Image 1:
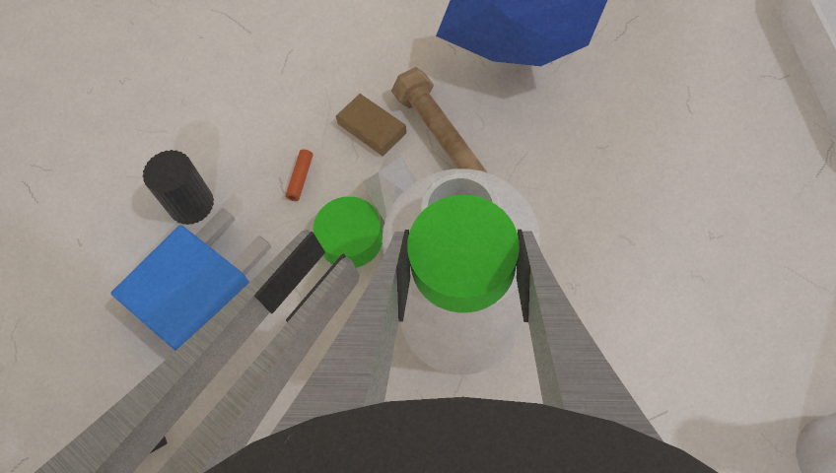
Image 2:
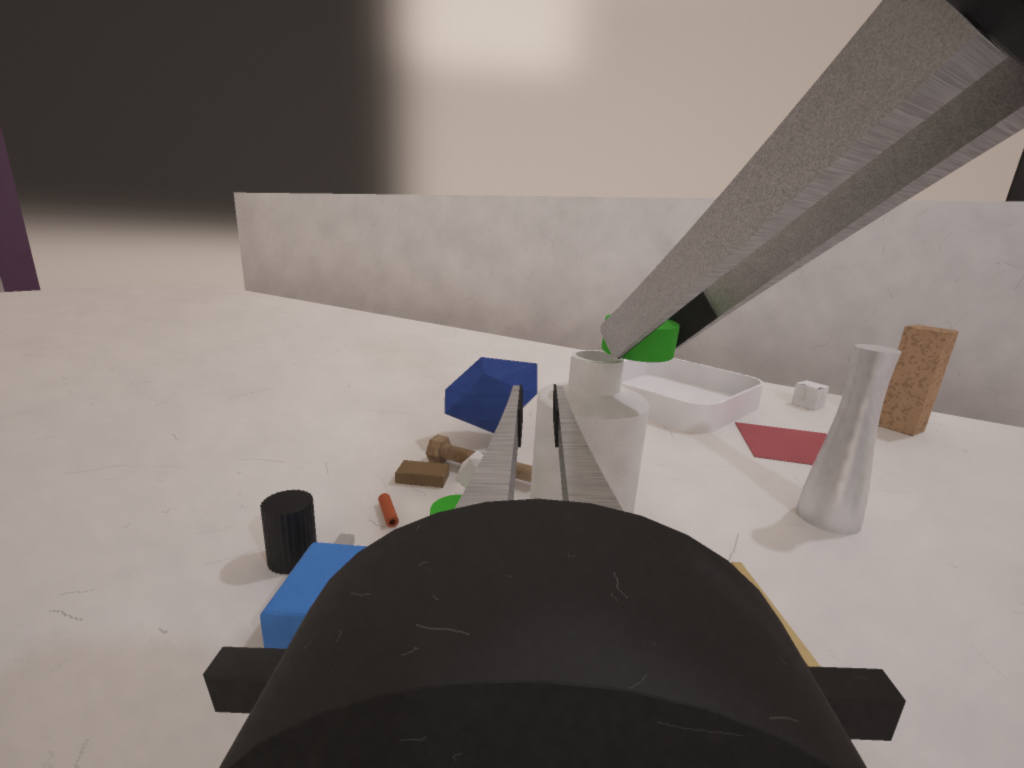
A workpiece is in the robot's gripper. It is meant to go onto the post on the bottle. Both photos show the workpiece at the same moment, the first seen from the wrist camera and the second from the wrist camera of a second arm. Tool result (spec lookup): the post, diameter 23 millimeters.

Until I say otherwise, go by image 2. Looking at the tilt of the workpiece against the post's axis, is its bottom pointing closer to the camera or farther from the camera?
farther
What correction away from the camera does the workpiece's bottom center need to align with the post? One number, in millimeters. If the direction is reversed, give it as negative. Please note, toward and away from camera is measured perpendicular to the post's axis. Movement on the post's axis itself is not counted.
13.4
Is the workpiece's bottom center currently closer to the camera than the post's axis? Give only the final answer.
yes
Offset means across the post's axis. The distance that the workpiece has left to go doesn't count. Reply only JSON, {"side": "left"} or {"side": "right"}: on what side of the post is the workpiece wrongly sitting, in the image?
{"side": "right"}
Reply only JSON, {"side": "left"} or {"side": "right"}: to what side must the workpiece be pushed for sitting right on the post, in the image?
{"side": "left"}
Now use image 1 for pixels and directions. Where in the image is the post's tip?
(460, 206)
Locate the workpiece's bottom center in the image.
(463, 262)
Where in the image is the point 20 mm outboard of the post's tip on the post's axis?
(459, 170)
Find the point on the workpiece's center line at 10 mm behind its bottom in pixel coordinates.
(463, 248)
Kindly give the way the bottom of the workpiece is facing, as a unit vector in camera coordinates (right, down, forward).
[0.06, 0.40, 0.92]
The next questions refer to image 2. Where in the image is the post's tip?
(597, 355)
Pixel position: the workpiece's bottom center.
(636, 352)
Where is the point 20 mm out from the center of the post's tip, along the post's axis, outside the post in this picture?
(602, 309)
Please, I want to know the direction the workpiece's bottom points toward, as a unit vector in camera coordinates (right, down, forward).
[-0.07, 0.94, 0.34]
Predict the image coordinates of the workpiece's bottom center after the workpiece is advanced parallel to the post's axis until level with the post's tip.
(634, 367)
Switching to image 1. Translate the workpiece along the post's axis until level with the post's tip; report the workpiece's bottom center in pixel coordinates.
(463, 272)
